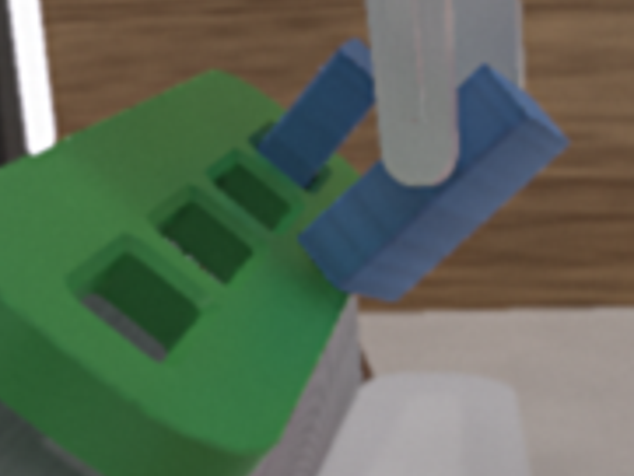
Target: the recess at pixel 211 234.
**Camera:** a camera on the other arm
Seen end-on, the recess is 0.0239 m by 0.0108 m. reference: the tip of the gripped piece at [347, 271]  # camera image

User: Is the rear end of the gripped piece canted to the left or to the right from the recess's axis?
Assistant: right

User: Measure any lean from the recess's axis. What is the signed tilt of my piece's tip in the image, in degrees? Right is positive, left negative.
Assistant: -6.6°

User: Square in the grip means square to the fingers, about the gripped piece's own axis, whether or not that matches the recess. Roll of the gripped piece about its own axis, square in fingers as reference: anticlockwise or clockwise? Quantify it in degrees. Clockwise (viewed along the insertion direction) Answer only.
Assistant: 0.5° clockwise

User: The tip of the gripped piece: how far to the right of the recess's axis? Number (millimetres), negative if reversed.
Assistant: 16.5

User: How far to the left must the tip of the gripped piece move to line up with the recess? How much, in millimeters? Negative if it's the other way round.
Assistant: 16.5

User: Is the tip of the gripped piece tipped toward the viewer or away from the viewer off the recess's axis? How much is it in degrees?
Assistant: 0.5° toward

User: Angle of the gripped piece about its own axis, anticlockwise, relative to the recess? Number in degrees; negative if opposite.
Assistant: -23.7

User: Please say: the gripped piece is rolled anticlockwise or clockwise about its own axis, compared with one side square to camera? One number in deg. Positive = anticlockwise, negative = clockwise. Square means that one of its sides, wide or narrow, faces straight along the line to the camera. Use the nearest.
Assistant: -19.0

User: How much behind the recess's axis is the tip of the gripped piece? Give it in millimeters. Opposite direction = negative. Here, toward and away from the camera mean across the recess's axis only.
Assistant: 23.1

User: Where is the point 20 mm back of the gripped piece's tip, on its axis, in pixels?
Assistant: [452, 175]

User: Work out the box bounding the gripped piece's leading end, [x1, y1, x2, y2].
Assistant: [293, 235, 397, 303]

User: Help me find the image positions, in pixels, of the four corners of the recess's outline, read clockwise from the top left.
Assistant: [153, 224], [197, 189], [262, 242], [227, 284]

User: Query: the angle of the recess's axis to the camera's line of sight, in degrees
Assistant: 73.6

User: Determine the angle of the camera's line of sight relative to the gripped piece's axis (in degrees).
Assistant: 76.6

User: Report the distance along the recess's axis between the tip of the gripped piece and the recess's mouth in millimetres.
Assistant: 1.7 mm

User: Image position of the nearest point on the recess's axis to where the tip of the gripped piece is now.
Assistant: [220, 224]

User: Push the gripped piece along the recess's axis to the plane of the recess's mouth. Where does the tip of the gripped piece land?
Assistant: [340, 279]

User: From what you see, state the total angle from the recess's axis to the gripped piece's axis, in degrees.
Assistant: 6.6
